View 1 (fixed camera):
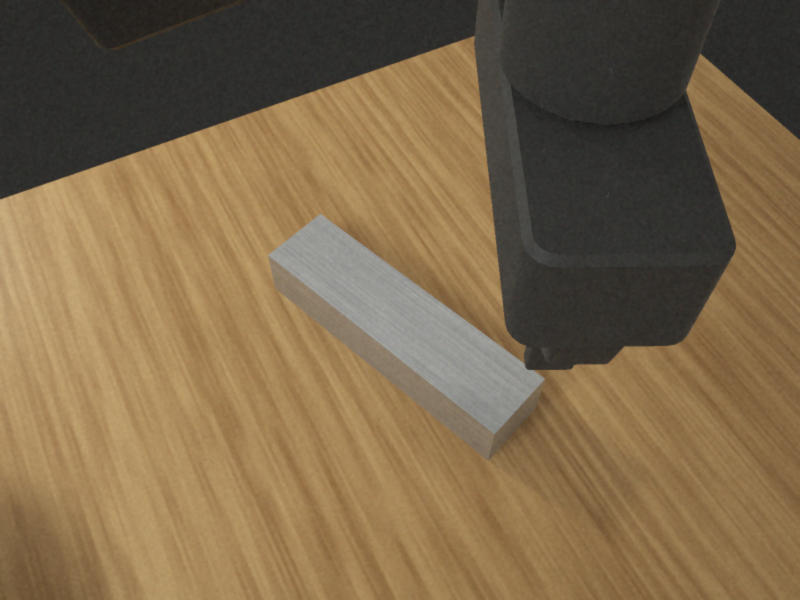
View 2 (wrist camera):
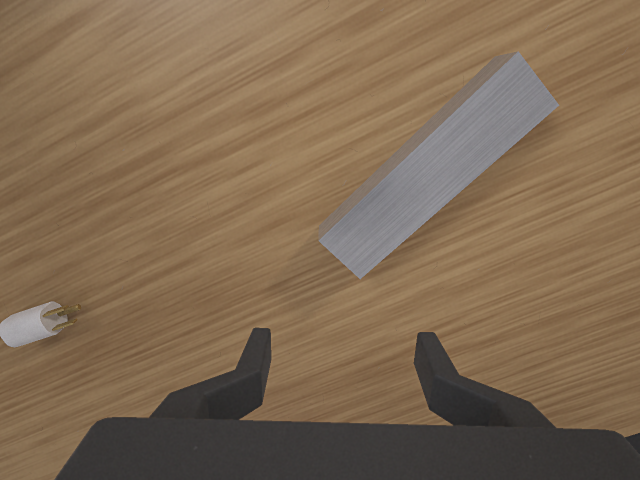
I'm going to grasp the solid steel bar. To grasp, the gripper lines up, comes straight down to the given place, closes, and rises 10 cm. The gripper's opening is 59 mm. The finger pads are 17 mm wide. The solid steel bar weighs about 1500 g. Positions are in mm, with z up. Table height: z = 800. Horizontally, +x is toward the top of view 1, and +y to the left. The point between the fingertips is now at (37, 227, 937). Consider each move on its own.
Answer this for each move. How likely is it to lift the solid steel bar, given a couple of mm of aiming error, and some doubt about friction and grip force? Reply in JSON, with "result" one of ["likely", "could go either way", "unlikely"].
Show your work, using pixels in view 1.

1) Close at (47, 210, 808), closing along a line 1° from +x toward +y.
Open fingertips: (524, 364) and (537, 468)
Their height above the table: 8 mm
Way in: clear.
The fingers overlap it by 23 mm from their tips.
They meet a corner or a slope.
That's too steep for friction to hold.
Answer: {"result": "unlikely"}

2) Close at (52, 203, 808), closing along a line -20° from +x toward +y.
Open fingertips: (529, 454) and (556, 357)
Their height above the table: 8 mm
Way in: clear.
The fingers overlap it by 23 mm from their tips.
They meet a corner or a slope.
That's too steep for friction to hold.
Answer: {"result": "unlikely"}
